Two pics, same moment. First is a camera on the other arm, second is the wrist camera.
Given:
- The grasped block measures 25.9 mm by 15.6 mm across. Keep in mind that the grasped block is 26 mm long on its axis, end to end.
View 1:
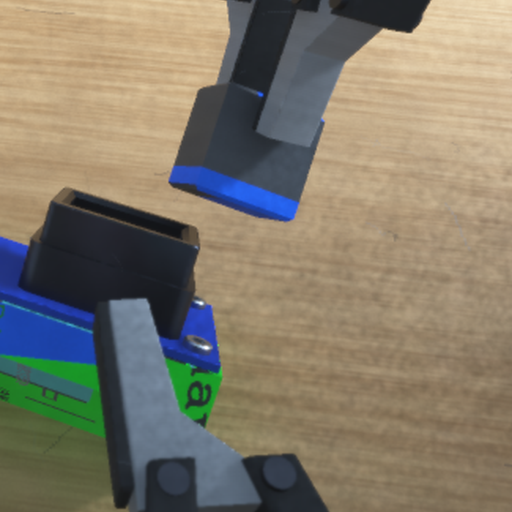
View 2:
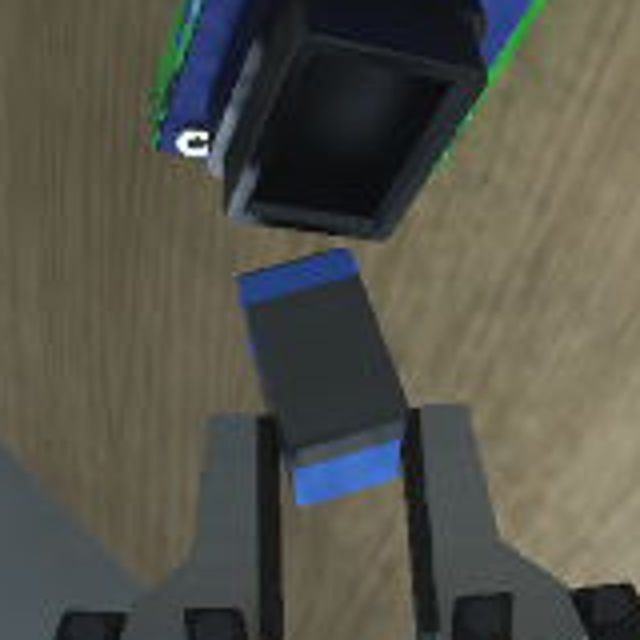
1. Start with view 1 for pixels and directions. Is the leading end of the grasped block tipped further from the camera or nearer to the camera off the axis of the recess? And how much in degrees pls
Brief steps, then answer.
If it were straight, the grasped block would be seen about 82° from end-on
It's seen about 95° from end-on
Its tail end leans 95 - 82 = 13° further from the camera, so its leading end points nearer to the camera
Final answer: nearer, 13°

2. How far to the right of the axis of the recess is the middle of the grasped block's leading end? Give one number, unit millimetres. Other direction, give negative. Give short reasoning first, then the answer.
Leading end at [227, 204], recess at [127, 214]
Gap along the axis ≈ 9.9 mm
Pushed straight in, it lands at [215, 242]
Its miss has a component of 92.0 px to the right
Scale that way ≈ 4.19 px/mm
Offset = 92.0 / 4.19 = 22.0 mm
Final answer: 22.0

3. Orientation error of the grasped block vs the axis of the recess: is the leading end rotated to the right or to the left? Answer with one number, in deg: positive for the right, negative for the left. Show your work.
Leading end at [227, 204]
10 mm back along its center line: [240, 164]
If it were straight, that would be at [241, 164]
The difference has a component of 0.2 px to the right
At about 4.36 px/mm, that's 0.2 / 4.36 = 0.0 mm
Its tail end leans asin(0.0 / 10) = 0° that way
Final answer: 0

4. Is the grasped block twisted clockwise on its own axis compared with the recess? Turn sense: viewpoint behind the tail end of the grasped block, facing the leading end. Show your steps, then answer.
Across its leading end, its midline runs from [183, 188] to [270, 219]
Matched to the recess, that would run from [179, 188] to [277, 220]
So it's rolled about 21° anticlockwise
Final answer: no
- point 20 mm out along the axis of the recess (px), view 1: [151, 136]
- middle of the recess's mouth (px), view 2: [348, 152]
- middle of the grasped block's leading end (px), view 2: [295, 302]
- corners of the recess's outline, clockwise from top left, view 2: [319, 63], [455, 90], [372, 226], [253, 208]
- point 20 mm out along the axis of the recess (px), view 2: [367, 274]
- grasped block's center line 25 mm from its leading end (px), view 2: [348, 460]
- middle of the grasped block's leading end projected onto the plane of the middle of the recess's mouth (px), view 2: [289, 247]
